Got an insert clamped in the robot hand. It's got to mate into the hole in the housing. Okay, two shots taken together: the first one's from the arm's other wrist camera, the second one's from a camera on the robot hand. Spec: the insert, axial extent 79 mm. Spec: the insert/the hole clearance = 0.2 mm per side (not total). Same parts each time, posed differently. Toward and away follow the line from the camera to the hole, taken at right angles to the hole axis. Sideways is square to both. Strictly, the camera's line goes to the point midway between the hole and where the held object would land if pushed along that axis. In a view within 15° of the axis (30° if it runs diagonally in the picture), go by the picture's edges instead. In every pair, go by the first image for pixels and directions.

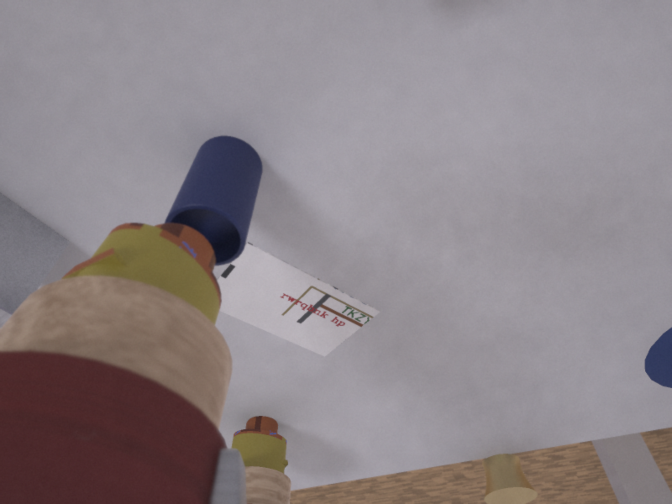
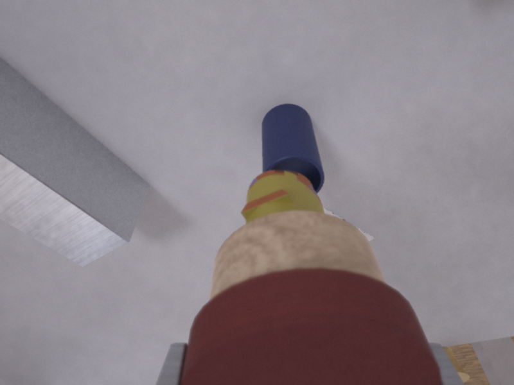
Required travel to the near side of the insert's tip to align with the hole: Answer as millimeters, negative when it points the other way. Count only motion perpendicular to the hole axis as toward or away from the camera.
-0.9

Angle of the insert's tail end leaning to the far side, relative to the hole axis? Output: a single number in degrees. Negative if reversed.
-5.3

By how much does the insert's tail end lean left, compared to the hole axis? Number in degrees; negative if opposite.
+2.4

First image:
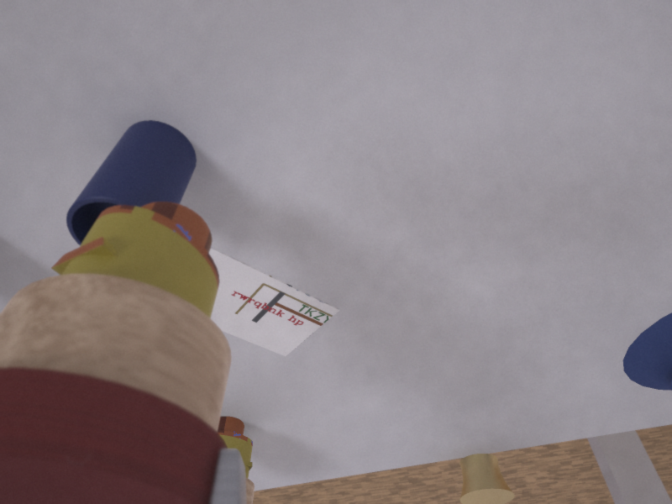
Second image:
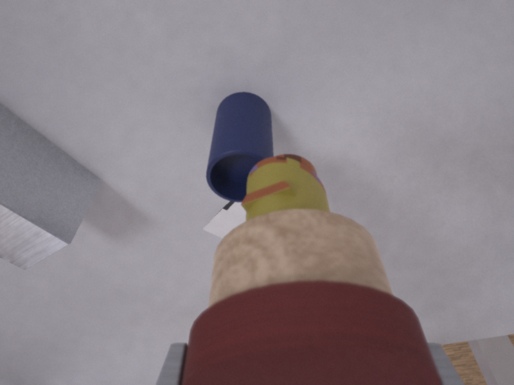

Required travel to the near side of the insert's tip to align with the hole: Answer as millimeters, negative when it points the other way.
-11.1

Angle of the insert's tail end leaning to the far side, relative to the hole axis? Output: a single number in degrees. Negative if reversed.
0.0

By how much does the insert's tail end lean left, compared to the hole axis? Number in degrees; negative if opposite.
0.0

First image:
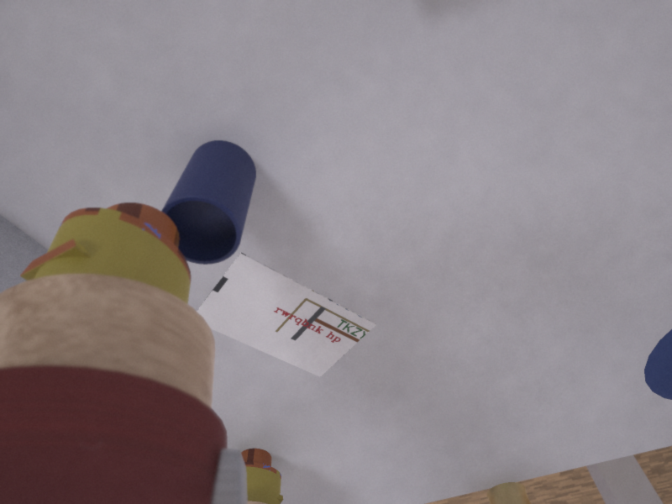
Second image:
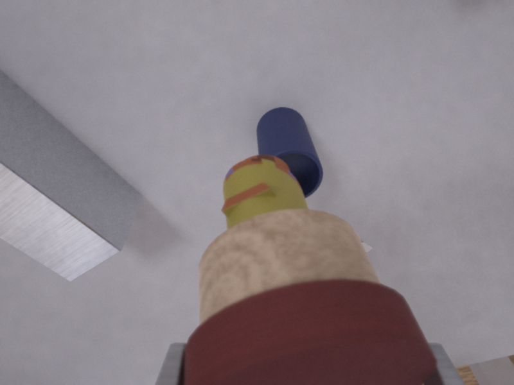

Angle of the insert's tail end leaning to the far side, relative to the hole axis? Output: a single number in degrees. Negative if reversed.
+3.1

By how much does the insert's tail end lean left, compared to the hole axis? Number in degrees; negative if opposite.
-9.0
